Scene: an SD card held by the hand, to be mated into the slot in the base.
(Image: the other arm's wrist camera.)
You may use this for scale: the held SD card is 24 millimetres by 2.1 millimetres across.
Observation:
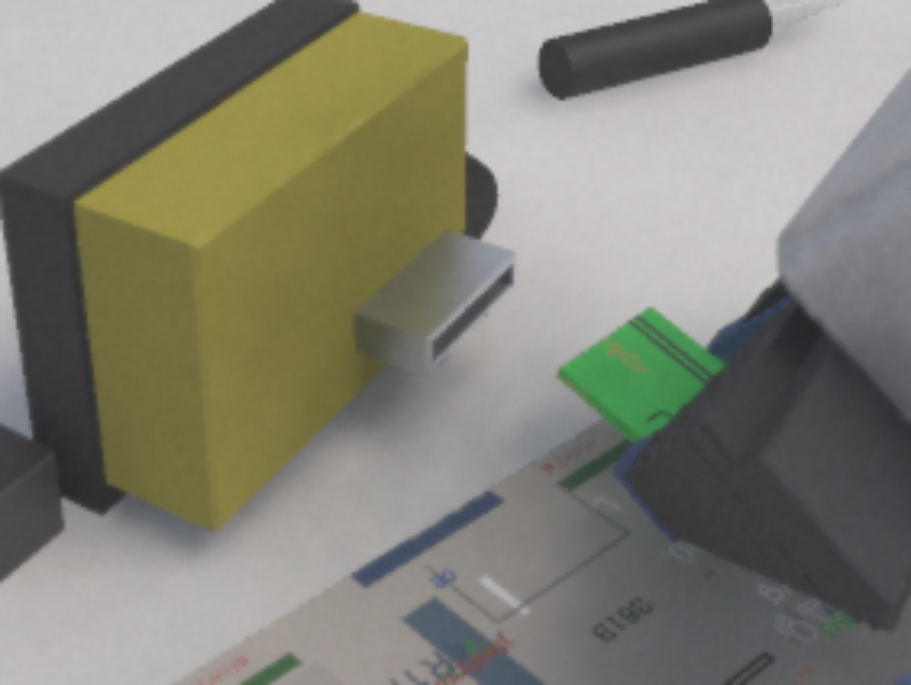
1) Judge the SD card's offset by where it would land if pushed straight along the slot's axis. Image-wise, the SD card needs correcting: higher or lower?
Lower
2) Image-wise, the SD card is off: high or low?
High
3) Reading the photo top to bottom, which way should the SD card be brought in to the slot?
Toward the bottom
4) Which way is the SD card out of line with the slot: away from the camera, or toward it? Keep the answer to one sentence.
It is out of line away from the camera.
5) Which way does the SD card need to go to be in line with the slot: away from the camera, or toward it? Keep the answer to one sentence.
It needs to go toward the camera.
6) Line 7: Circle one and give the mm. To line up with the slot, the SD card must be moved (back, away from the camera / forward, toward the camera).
Forward, toward the camera, 3.0 mm
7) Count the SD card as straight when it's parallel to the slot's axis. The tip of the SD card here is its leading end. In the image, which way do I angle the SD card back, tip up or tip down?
Tip down
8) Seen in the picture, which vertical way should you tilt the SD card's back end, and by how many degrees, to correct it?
Up, 20.7°
